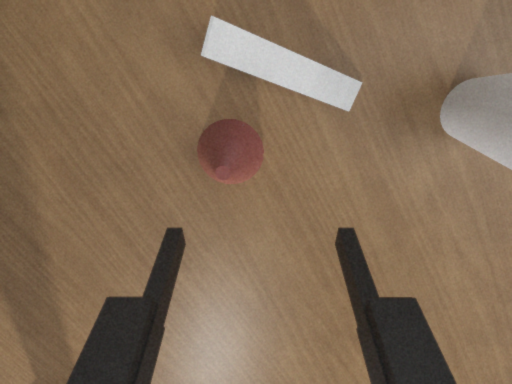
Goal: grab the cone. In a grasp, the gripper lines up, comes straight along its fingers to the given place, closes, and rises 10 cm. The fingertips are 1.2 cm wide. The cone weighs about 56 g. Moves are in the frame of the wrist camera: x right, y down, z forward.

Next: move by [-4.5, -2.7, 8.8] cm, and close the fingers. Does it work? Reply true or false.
false

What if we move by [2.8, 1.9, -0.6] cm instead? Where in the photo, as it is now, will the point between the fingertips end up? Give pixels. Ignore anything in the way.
[316, 274]

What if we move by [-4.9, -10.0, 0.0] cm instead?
[165, 44]

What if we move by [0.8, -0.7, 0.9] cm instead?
[275, 221]

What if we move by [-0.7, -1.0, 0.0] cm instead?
[246, 217]
